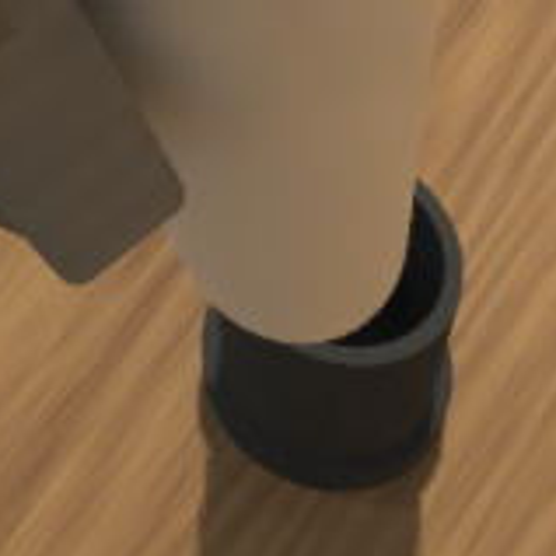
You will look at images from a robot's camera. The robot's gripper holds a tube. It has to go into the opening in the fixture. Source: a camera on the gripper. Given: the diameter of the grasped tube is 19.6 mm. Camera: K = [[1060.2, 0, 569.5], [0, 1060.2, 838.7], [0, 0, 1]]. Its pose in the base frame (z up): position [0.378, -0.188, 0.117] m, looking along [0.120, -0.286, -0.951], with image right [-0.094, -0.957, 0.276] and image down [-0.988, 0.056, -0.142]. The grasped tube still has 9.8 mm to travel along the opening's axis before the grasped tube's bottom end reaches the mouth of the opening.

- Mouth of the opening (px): [342, 250]
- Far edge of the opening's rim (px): [349, 158]
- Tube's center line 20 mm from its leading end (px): [272, 119]
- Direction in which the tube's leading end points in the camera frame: [-0.19, -0.23, 0.96]
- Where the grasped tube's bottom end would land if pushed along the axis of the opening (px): [288, 291]
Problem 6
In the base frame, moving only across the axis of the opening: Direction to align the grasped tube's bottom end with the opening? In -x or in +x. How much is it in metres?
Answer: 0.0048 m +x
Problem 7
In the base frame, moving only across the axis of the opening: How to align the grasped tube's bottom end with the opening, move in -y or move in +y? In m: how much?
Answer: 0.0053 m -y
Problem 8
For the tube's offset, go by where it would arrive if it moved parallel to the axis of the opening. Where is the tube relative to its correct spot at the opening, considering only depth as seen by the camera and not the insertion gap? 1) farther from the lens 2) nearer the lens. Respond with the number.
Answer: 2
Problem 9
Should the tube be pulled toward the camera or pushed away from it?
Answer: pushed
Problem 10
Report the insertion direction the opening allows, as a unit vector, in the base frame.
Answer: [0.00, 0.00, -1.00]
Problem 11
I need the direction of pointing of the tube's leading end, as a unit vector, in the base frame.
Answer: [0.36, -0.11, -0.93]
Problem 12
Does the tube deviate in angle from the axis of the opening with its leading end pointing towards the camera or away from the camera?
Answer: Away
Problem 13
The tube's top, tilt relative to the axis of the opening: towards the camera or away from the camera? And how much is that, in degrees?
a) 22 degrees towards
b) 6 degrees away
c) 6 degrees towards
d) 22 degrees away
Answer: a
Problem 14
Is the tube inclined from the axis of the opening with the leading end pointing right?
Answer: Yes
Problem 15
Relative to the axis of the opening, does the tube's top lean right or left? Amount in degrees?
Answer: 3 degrees left
